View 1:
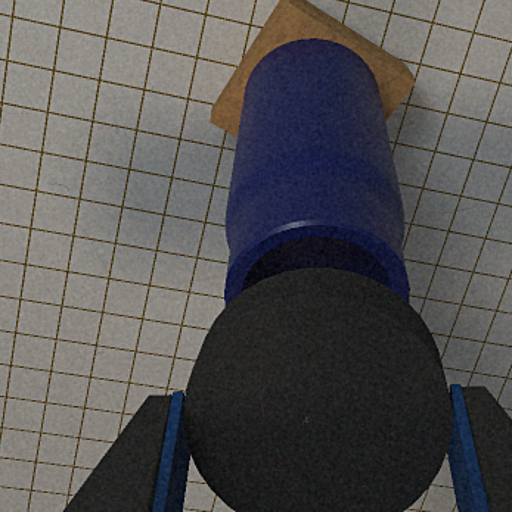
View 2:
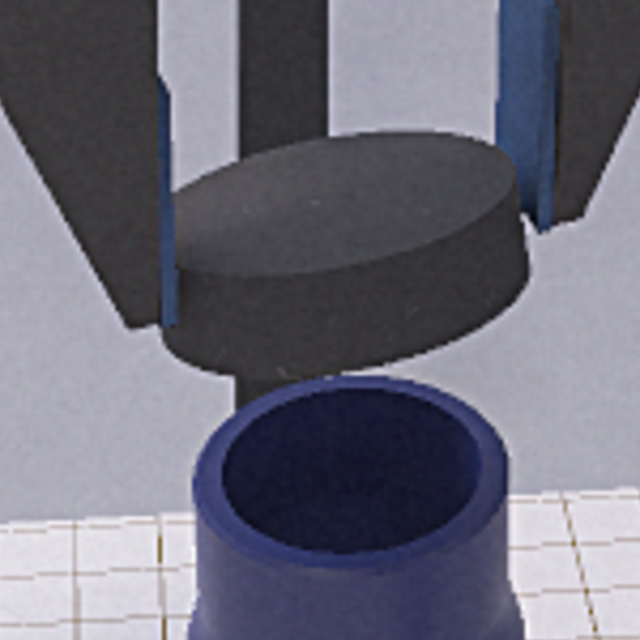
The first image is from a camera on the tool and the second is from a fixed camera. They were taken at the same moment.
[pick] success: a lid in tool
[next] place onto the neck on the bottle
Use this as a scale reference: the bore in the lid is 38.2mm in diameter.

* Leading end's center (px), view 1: (319, 383)
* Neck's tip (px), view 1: (317, 300)
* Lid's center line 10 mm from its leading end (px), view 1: (317, 413)
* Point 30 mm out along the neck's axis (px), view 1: (320, 413)
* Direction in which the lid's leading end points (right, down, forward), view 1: [0.03, -0.21, 0.98]
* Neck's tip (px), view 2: (352, 468)
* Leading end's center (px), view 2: (346, 299)
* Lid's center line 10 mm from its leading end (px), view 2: (332, 217)
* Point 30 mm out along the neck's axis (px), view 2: (347, 256)
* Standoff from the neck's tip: 23.6 mm
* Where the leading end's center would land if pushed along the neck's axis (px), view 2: (350, 465)
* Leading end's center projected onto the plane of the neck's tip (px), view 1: (317, 298)

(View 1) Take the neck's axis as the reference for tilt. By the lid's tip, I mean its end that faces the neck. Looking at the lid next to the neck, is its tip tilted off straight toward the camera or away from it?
Its tip is tilted off away from the camera.

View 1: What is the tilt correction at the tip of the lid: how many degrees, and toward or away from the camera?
16° toward the camera

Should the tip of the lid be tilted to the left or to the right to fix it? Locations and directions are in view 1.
The tip should be tilted to the left.

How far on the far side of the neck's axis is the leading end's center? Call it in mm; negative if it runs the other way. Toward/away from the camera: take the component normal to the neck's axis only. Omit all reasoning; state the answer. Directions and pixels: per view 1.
-0.5

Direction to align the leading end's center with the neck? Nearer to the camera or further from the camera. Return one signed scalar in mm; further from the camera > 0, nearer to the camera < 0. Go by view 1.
0.5
